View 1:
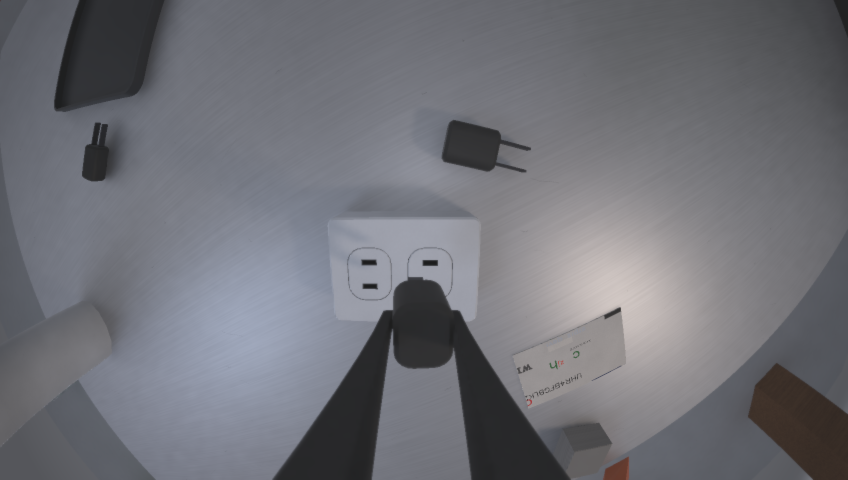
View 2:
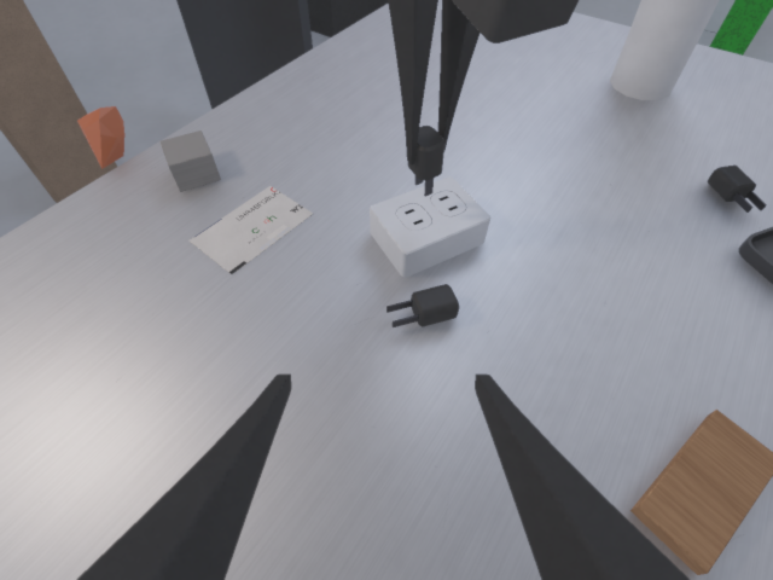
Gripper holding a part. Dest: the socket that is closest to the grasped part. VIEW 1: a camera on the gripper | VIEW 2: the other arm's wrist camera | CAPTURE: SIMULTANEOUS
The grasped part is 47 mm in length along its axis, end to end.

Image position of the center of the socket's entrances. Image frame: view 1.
(430, 274)
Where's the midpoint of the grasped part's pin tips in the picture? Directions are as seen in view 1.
(415, 292)
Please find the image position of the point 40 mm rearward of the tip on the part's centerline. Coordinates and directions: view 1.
(422, 330)
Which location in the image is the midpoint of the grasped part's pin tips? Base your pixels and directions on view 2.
(423, 189)
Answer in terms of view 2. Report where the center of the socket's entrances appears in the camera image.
(414, 216)
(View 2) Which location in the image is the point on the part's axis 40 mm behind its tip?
(426, 144)
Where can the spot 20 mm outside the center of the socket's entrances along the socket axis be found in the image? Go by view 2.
(415, 196)
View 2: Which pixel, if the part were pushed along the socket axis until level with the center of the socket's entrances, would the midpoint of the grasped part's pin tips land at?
(421, 213)
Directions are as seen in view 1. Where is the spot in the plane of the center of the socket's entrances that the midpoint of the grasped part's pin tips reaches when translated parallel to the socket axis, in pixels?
(416, 275)
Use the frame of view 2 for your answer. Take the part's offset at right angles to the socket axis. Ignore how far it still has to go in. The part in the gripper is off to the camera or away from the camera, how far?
Away from the camera, 4.5 mm.
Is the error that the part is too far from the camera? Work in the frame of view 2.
Yes
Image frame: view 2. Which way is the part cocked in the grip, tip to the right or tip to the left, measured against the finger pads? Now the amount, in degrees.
right, 4°
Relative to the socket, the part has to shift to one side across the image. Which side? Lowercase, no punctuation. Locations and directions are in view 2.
left
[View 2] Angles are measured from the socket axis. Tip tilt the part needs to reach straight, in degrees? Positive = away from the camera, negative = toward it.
-5°
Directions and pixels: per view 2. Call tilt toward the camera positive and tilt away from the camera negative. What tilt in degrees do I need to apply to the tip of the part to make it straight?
+5°
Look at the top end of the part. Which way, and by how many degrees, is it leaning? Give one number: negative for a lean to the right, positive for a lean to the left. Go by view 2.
+2°
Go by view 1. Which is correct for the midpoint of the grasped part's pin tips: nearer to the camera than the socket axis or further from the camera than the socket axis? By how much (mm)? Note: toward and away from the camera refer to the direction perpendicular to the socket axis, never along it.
further, 0.4 mm
